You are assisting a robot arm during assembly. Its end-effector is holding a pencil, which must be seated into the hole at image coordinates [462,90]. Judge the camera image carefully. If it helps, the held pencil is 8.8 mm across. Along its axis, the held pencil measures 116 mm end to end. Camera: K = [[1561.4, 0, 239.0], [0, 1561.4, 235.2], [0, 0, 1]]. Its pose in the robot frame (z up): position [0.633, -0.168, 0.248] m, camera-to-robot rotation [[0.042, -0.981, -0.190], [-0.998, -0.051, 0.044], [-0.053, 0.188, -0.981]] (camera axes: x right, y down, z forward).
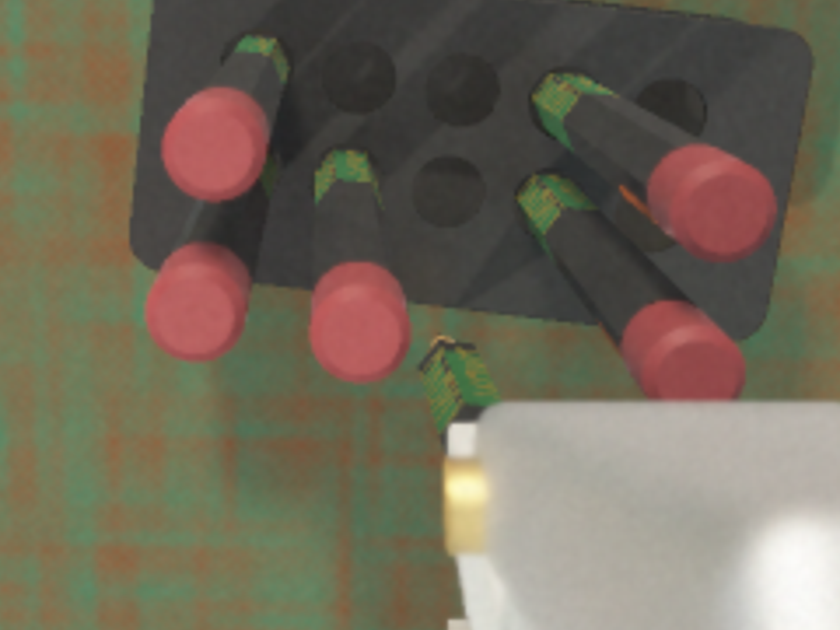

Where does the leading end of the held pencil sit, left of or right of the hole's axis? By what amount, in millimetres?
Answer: left, 2.9 mm
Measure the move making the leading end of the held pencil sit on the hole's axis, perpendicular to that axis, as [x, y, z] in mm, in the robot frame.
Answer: [33.9, -1.5, 0.0]
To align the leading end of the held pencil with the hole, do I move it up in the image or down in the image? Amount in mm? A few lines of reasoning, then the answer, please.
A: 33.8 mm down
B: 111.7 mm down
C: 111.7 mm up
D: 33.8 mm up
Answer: Leading end at (438, 337), hole at (462, 90)
Gap along the axis ≈ 6.2 mm
Pushed straight in, it lands at (435, 326)
Its miss has a component of 236.2 px down in the image
Scale that way ≈ 6.99 px/mm
Offset = 236.2 / 6.99 = 33.8 mm
Answer: D
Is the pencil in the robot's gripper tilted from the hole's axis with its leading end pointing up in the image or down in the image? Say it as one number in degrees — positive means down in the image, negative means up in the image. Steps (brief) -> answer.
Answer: Leading end at (438, 337)
30 mm back along its center line: (459, 389)
If it were straight, that would be at (456, 400)
The difference has a component of 11.2 px up in the image
At about 8.01 px/mm, that's 11.2 / 8.01 = 1.4 mm
Its back end leans asin(1.4 / 30) = 3° that way, so its leading end points down in the image
Answer: +3
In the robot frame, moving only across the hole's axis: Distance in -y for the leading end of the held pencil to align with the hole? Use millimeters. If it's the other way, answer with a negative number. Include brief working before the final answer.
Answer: Move right ≈ 2.9 mm, along [0.04, -1.00, 0.00]
Move down in the image ≈ -33.8 mm, along [-1.00, -0.04, 0.00]
y: 2.9 × -1.0 + -33.8 × -0.04 = -1.5 mm
Answer: +1.5
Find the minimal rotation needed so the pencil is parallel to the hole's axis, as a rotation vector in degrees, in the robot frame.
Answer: [0, -3, 0]
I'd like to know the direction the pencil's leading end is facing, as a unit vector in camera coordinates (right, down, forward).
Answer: [0.04, -0.14, 0.99]
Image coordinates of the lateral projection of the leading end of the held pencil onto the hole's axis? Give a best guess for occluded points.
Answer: (466, 95)
